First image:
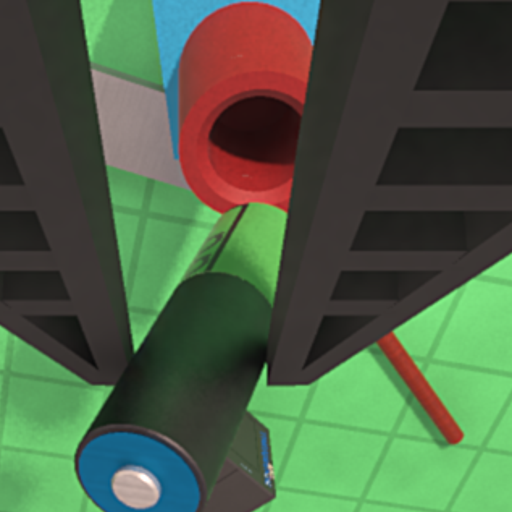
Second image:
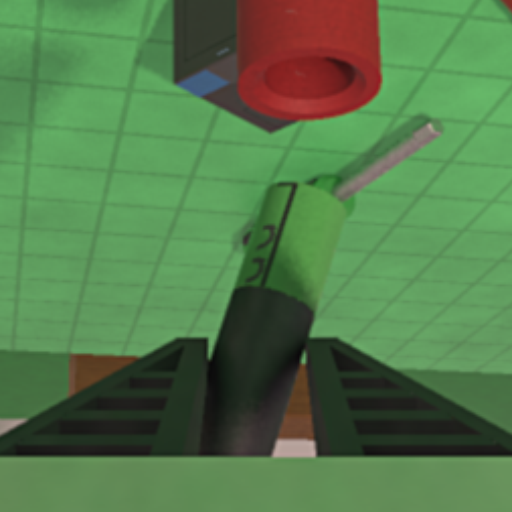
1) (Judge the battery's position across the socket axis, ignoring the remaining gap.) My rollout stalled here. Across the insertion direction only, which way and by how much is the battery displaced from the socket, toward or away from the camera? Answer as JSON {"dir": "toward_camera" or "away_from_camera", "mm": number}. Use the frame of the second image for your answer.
{"dir": "away_from_camera", "mm": 6.0}
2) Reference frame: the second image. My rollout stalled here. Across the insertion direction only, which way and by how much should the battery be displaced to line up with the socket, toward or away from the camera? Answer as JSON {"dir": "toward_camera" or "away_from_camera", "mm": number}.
{"dir": "toward_camera", "mm": 6.0}
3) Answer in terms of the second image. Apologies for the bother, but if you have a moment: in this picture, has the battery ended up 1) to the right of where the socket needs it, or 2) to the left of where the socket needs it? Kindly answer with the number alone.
2
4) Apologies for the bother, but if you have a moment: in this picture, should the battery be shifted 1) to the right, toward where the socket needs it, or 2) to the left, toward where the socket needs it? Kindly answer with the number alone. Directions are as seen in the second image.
1
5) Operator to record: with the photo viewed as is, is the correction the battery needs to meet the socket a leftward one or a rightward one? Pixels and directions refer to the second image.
Rightward
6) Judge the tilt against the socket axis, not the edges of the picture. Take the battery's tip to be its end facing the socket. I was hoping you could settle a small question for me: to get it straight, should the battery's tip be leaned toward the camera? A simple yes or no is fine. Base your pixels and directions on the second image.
Yes
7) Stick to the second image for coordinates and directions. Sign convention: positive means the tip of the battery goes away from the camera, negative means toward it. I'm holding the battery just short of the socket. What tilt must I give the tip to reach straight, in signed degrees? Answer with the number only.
-3
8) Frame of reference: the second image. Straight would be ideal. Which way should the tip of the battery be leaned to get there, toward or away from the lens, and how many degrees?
Toward the lens, 3°
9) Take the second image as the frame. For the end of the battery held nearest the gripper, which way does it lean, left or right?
left
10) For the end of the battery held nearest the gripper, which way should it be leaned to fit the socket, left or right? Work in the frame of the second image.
right
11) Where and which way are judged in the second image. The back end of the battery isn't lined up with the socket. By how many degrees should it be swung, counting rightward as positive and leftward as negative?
+18°
